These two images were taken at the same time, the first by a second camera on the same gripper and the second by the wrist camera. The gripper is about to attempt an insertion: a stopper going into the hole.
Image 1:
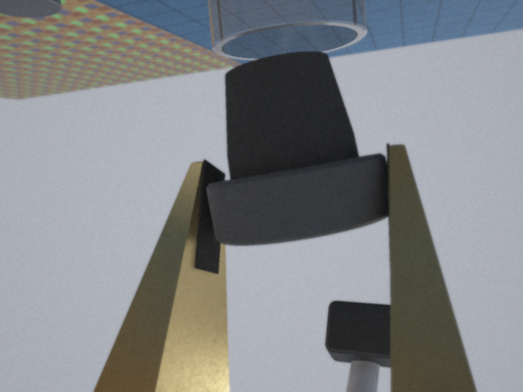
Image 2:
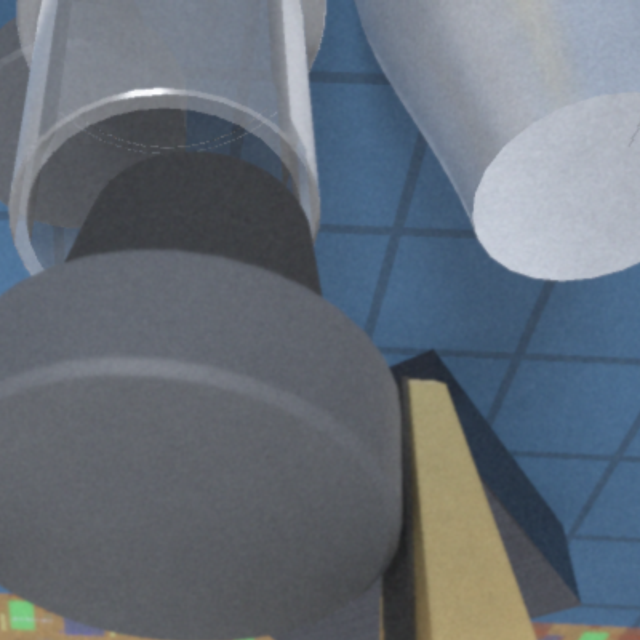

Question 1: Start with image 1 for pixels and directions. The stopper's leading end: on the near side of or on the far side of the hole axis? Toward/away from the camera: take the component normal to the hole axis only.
Far side

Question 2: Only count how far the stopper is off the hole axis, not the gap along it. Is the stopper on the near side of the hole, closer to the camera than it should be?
No

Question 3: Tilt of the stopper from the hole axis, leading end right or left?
Left

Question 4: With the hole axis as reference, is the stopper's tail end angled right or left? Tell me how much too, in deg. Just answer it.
5 degrees right

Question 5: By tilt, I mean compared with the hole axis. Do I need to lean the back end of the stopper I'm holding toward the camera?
No.
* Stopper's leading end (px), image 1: [276, 67]
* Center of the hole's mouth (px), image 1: [288, 44]
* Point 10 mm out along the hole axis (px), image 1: [292, 84]
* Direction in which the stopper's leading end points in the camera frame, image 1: [-0.18, -0.98, -0.06]
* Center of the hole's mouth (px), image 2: [162, 226]
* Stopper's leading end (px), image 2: [197, 244]
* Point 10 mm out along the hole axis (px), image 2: [160, 282]
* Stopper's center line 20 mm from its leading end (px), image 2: [179, 367]
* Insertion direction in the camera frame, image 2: [0.07, -0.79, 0.60]
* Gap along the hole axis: 5 mm
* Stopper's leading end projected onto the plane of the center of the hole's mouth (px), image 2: [197, 217]
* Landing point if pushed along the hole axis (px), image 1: [274, 47]

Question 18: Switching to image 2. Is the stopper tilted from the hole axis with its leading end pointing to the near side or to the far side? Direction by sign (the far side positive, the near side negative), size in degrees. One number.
0

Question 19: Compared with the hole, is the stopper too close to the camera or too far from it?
Too close

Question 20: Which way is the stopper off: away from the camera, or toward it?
toward
